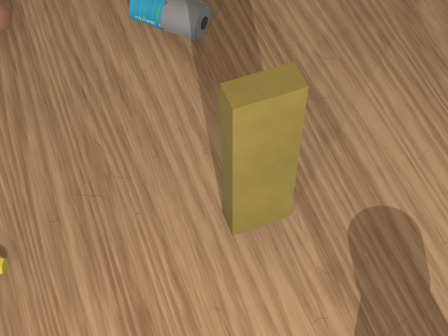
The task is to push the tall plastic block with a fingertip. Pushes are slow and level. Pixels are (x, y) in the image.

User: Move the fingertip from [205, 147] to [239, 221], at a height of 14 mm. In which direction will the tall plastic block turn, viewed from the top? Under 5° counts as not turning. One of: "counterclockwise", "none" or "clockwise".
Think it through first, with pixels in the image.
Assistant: In the image, it goes mostly down.
The center of mass is at [259, 158]. Projected to the push's height, it's at [257, 202].
The push's line passes left of the center of mass.
Pushing down, left of the center of mass, turns it counterclockwise.
Answer: counterclockwise
